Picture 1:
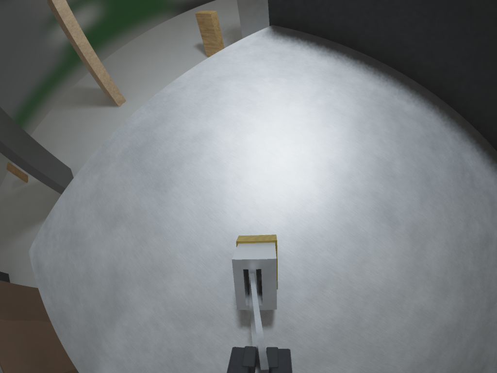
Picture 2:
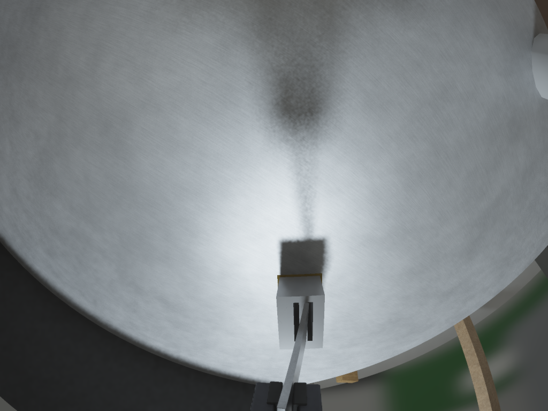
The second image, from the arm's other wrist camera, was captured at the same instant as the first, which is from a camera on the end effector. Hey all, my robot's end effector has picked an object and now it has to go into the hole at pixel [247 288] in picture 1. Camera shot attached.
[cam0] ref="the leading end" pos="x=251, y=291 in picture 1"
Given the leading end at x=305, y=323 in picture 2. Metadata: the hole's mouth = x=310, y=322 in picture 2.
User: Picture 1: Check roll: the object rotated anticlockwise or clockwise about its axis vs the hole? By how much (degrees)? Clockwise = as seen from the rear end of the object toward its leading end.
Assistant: 3° clockwise
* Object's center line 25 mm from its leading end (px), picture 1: x=253, y=309
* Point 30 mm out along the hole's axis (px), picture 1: x=243, y=309
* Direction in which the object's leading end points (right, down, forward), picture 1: [-0.06, -0.08, 1.00]
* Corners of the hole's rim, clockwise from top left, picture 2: x=307, y=302, x=313, y=301, x=312, y=340, x=307, y=341
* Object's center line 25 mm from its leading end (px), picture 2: x=301, y=342
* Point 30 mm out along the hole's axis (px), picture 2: x=312, y=346
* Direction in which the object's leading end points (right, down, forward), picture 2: [0.22, -0.08, 0.97]
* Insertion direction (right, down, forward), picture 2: [0.08, -0.08, 0.99]
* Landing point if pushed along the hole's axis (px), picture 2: x=305, y=321
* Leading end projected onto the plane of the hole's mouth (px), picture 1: x=251, y=290
